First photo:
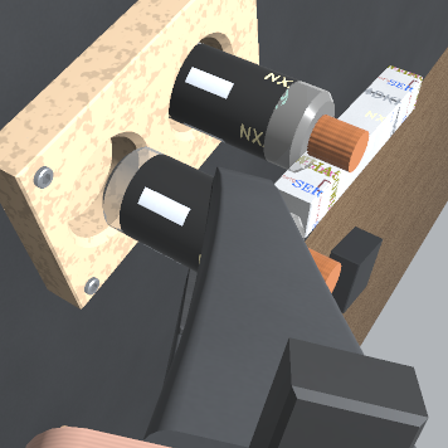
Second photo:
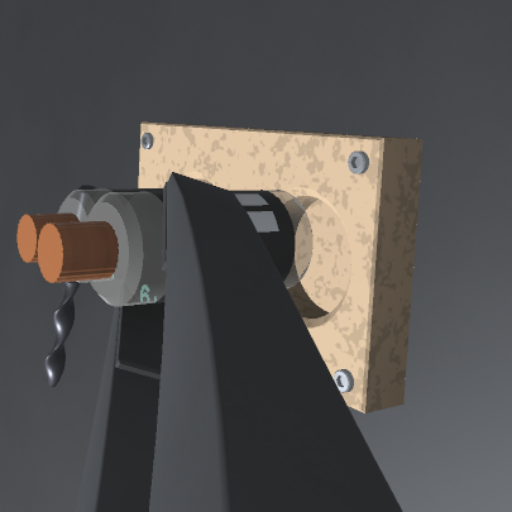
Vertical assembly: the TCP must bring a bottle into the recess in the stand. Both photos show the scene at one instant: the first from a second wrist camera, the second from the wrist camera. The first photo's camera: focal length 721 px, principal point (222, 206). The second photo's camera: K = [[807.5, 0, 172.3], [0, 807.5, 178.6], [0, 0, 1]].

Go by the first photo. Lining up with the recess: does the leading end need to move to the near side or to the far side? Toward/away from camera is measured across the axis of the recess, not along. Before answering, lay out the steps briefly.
The first photo: leading end at (126, 185), recess at (110, 190)
The second photo: leading end at (284, 239), recess at (299, 257)
Let g be the gap along the axis, d the offset away from the first photo's camera, and s the offset downward in the first photo
s ≈ -3.1 mm
In the first photo it looks 2.9 mm out along the axis: 0.86 g + 0.51 d = 2.9
In the second photo it looks -4.5 mm across the axis (down is positive): -0.97 d - 0.25 s = -4.5
Solving: g = 0.1 mm, d = 5.4 mm
Answer: near side
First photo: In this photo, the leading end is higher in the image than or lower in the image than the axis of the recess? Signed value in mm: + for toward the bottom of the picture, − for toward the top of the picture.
-3.1
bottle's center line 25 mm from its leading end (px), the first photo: (204, 223)
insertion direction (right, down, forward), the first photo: [-0.83, -0.40, 0.38]
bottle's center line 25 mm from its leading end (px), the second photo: (197, 244)
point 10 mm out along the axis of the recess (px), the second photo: (266, 259)
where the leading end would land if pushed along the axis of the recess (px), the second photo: (284, 239)
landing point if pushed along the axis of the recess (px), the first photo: (125, 184)
